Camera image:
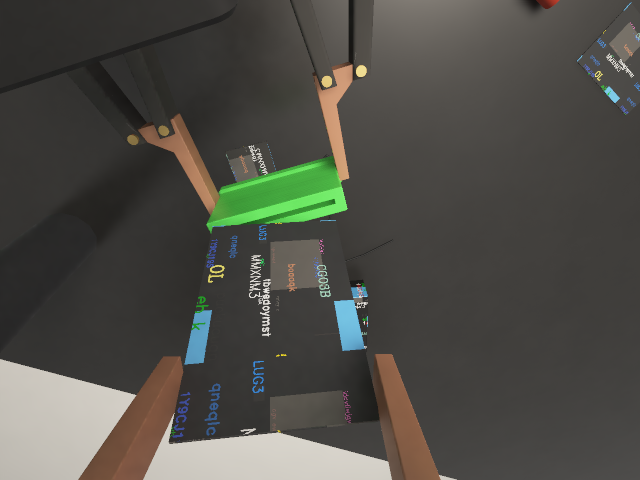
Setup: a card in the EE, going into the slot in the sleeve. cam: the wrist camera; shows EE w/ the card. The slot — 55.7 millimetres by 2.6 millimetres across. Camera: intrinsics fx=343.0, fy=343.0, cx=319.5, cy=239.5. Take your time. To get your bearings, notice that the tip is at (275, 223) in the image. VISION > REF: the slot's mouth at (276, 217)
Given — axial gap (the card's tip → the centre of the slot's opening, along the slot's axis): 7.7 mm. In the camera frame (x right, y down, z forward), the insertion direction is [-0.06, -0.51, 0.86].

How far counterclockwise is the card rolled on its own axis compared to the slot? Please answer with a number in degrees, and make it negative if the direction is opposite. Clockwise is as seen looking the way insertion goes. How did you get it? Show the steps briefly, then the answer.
Across its tip, its midline runs from (216, 226) to (332, 220)
Matched to the slot, that would run from (220, 238) to (331, 208)
So it's rolled about 15° clockwise
So: -15
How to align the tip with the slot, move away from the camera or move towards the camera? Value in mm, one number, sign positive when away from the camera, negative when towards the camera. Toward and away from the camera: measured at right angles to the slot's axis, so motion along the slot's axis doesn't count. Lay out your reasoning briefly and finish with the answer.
Tip at (275, 223), slot at (276, 217)
Gap along the axis ≈ 7.7 mm
Pushed straight in, it lands at (276, 215)
Its miss has a component of 1.5 px towards the camera
Scale that way ≈ 1.93 px/mm
Offset = 1.5 / 1.93 = 0.8 mm
So: 0.8
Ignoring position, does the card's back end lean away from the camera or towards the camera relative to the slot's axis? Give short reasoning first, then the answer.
Tip at (275, 223)
50 mm back along its center line: (276, 316)
If it were straight, that would be at (266, 297)
The difference has a component of 20.3 px away from the camera
At about 2.34 px/mm, that's 20.3 / 2.34 = 8.7 mm
Its back end leans asin(8.7 / 50) = 10° that way, so its tip points towards the camera
So: away
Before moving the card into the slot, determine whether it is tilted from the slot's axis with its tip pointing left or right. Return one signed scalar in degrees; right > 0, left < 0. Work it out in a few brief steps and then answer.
Tip at (275, 223)
50 mm back along its center line: (276, 316)
If it were straight, that would be at (266, 297)
The difference has a component of 12.2 px right
At about 3.09 px/mm, that's 12.2 / 3.09 = 3.9 mm
Its back end leans asin(3.9 / 50) = 4° that way, so its tip points left
So: -4
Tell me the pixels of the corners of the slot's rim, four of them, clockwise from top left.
(219, 230), (334, 198), (335, 204), (221, 234)
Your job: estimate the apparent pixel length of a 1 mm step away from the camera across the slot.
1.9
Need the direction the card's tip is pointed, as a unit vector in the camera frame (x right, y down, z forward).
[-0.10, -0.66, 0.75]
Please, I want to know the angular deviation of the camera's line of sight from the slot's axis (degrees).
27°
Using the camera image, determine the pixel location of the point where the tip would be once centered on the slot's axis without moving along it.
(275, 225)
